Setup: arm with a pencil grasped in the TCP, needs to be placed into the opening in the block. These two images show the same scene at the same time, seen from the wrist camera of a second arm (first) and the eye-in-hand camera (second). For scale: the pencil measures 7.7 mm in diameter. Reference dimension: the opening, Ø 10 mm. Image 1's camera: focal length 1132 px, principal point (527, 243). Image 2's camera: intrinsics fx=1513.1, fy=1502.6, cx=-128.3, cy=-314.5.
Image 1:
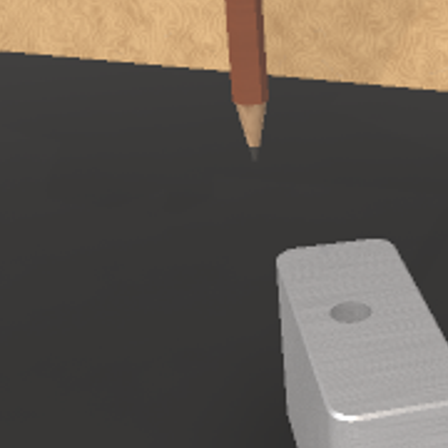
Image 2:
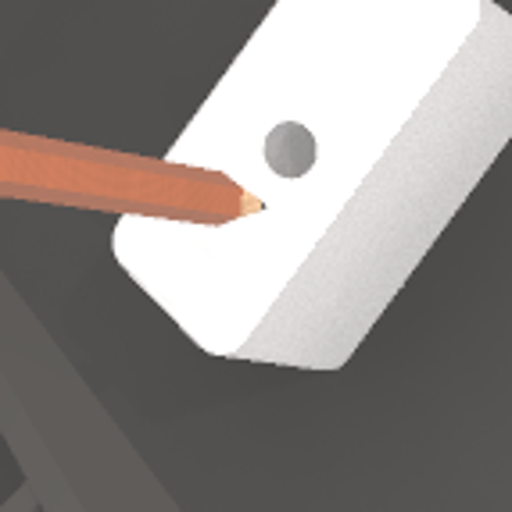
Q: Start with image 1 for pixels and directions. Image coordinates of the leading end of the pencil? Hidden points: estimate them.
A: (255, 160)
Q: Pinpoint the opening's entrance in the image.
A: (350, 312)
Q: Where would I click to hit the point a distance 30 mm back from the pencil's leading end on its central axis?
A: (245, 24)
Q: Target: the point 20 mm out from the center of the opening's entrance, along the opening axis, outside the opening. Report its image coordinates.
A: (347, 237)
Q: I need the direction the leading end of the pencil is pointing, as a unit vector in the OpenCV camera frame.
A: [-0.02, 0.92, 0.38]
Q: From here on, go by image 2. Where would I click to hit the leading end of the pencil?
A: (265, 206)
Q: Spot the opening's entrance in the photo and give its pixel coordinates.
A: (289, 149)
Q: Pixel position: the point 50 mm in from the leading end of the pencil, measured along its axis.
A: (79, 175)
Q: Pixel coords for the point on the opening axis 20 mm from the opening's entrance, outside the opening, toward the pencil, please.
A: (241, 130)
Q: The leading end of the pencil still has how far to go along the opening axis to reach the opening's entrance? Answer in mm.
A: 40.2 mm
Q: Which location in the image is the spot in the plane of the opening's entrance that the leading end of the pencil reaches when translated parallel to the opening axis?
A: (364, 238)
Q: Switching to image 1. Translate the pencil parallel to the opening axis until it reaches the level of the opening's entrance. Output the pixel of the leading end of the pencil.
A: (267, 317)
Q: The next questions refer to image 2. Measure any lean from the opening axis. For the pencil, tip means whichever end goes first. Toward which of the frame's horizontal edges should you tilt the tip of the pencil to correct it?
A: Toward the bottom edge
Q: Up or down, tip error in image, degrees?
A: Up 4°
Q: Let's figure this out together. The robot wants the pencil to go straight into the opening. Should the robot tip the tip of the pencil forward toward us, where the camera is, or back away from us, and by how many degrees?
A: Back away from us, 2 degrees.
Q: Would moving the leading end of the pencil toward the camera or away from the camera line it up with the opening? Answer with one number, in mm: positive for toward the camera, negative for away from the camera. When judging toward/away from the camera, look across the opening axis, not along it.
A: -16.8
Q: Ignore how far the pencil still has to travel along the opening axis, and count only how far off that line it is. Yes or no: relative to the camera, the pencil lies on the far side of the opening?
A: No
